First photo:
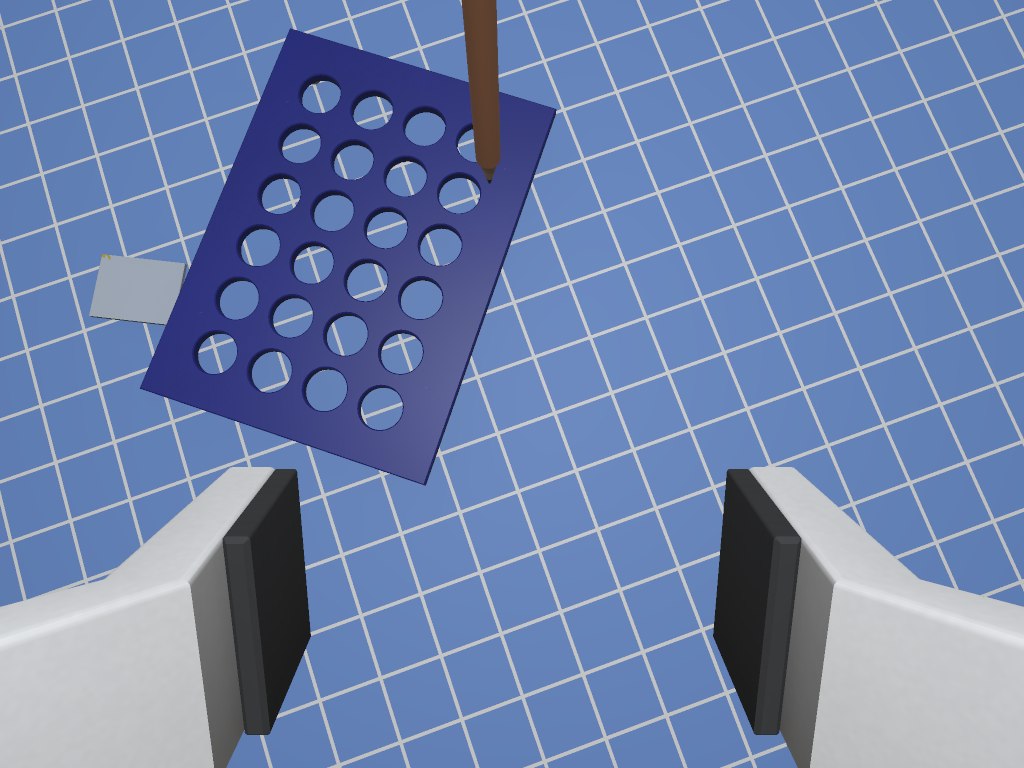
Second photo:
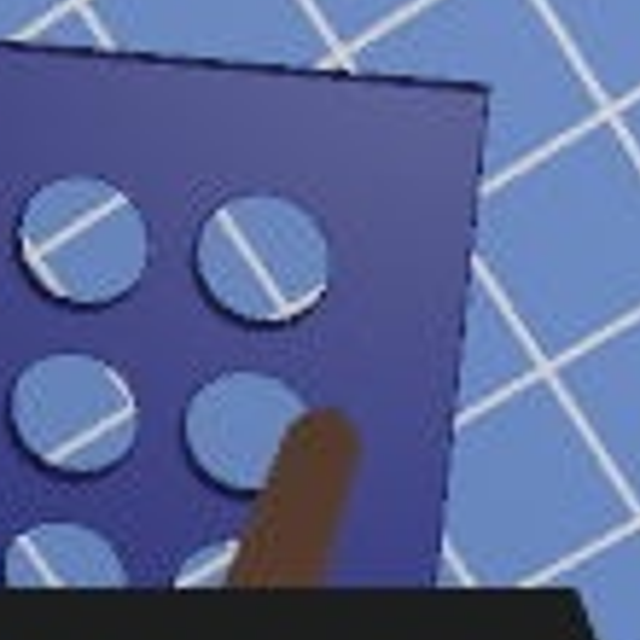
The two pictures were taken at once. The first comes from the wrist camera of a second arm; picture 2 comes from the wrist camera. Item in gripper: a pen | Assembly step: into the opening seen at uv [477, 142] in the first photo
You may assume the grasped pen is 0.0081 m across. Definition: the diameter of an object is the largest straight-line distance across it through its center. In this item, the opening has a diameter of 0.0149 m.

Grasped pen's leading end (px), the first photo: (489, 182)
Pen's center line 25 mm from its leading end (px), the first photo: (487, 145)
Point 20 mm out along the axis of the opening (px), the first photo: (474, 113)
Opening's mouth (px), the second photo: (261, 263)
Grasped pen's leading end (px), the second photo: (335, 408)
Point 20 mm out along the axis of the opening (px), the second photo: (239, 309)
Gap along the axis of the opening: 0.34 cm
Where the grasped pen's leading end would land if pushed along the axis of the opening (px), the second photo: (337, 399)
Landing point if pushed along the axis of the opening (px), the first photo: (490, 186)
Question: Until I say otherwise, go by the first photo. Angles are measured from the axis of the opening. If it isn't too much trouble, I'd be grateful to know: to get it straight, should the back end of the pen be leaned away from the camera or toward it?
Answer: Toward
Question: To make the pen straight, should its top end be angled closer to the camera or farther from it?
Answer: It should be angled closer to the camera.
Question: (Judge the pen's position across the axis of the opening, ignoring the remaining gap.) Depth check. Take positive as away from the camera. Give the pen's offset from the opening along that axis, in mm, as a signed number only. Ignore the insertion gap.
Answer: -17.2
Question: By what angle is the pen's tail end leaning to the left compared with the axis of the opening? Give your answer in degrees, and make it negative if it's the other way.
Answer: -1
